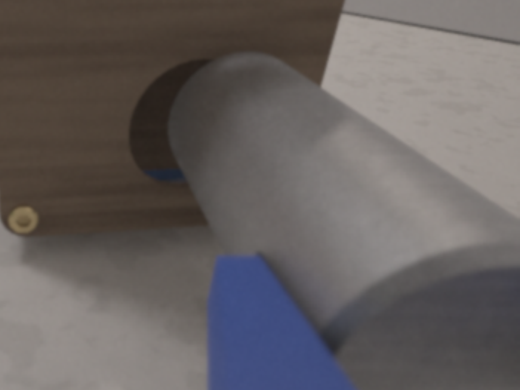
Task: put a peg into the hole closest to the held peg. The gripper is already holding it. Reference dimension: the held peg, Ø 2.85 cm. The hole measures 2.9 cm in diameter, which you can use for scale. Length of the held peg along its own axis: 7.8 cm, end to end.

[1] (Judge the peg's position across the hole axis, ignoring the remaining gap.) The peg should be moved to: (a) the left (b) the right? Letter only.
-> a
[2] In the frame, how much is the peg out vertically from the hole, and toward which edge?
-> 2.1 mm, toward the top edge
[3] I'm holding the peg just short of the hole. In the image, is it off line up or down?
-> up
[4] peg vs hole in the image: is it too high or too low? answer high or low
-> high
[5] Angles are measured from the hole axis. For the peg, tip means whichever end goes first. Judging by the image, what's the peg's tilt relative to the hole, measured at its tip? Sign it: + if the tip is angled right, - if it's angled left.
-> 7°
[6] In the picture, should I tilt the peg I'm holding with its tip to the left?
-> Yes
